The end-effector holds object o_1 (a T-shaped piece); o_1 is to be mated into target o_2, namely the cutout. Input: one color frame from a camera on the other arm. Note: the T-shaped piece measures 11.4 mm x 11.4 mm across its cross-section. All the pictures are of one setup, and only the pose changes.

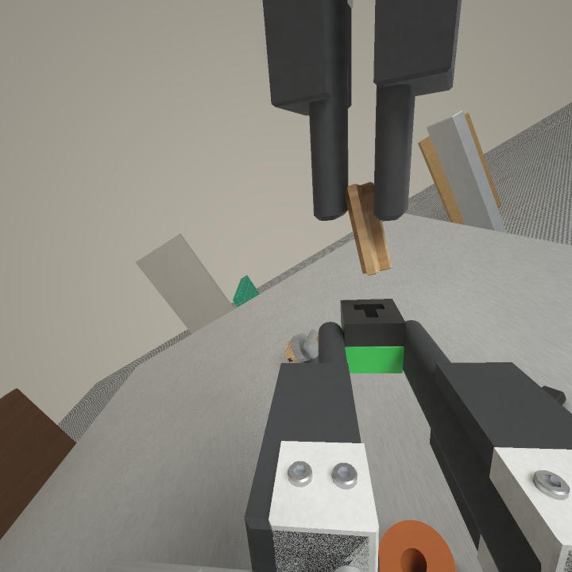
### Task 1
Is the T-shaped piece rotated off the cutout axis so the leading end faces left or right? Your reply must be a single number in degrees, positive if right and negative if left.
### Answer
14
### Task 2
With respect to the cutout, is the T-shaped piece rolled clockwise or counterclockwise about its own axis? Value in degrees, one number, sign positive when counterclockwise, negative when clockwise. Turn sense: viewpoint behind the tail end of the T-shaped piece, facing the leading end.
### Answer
-22
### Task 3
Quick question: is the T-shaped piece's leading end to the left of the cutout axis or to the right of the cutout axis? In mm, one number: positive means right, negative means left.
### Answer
1.7
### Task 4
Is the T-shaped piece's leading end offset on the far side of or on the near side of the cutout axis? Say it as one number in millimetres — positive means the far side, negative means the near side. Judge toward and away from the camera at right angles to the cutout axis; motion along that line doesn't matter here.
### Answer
1.0

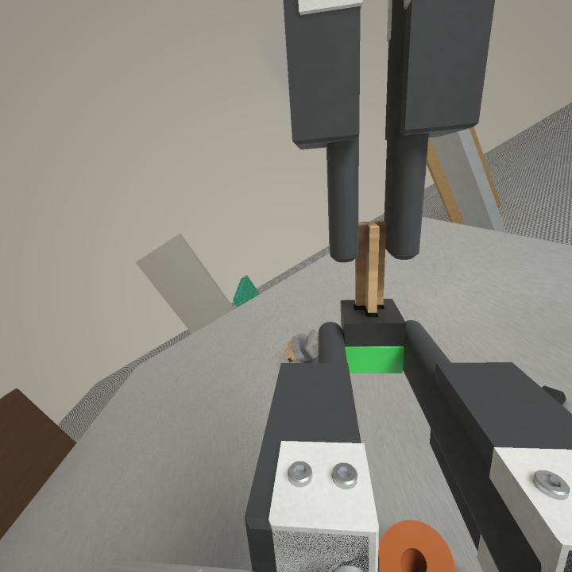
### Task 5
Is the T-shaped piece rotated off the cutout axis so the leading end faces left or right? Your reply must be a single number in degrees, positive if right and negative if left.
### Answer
0
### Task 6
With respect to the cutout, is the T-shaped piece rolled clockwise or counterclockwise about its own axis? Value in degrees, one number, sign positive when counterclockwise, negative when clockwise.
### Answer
0
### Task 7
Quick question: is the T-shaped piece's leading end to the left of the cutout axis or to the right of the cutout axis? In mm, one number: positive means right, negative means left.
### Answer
0.0
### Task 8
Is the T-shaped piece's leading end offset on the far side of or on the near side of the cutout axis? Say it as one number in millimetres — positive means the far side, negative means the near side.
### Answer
0.0

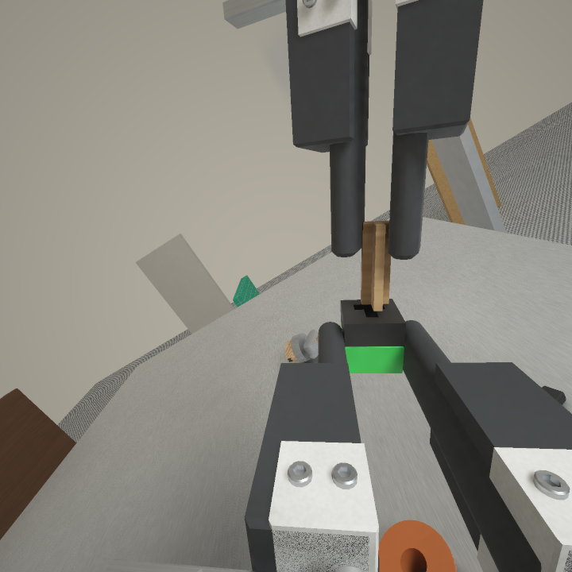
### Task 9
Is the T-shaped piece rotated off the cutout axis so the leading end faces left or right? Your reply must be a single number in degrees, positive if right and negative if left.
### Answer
0
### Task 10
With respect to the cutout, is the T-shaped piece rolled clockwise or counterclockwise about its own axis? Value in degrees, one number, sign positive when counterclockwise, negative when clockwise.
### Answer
-1
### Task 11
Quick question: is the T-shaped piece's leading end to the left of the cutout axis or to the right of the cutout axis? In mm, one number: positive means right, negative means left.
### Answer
2.3
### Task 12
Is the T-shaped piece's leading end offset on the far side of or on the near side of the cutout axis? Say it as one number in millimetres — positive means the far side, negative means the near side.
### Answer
1.5
